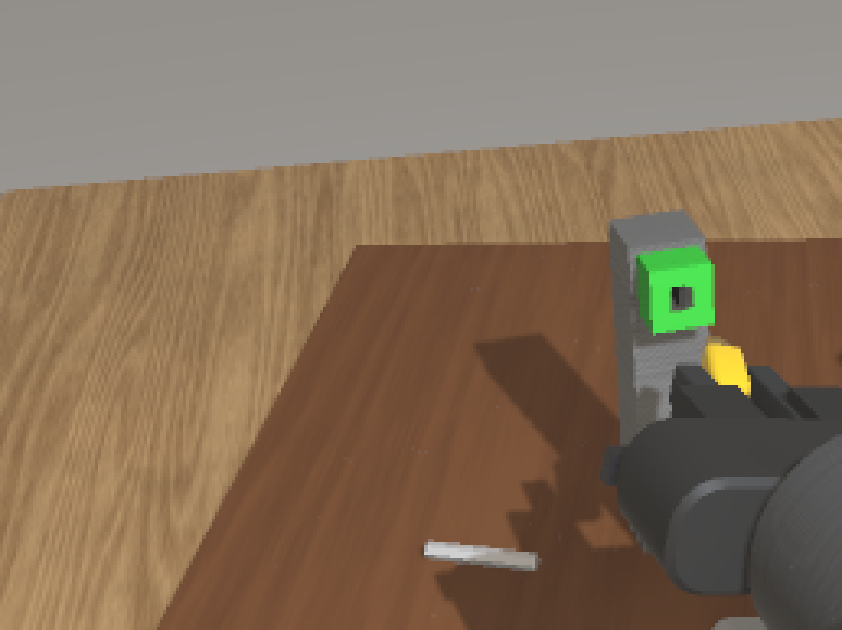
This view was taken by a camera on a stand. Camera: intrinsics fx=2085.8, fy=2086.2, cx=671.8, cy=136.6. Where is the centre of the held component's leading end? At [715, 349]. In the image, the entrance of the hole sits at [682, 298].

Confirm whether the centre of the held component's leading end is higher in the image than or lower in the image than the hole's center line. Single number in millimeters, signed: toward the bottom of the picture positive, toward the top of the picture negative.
+1.0
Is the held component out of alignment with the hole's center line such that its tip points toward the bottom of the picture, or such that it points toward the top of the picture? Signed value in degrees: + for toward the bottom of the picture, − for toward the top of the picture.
-1
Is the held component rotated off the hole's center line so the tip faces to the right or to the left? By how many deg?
11° right
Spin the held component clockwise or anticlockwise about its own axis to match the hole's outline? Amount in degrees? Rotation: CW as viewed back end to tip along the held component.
Hard to tell from this view: probably between 9° anticlockwise and 44° anticlockwise. I'd look again from closer, or from another side.
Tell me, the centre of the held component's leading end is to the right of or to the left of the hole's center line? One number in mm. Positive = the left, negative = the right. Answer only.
+0.6
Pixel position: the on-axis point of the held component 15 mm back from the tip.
[720, 371]
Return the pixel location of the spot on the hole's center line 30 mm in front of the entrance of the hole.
[709, 335]
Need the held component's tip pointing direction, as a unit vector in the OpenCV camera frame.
[-0.09, -0.35, 0.93]
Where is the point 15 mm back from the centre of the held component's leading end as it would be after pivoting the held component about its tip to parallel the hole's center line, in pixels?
[729, 369]
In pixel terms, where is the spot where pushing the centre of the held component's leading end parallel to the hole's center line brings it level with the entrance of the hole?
[680, 301]
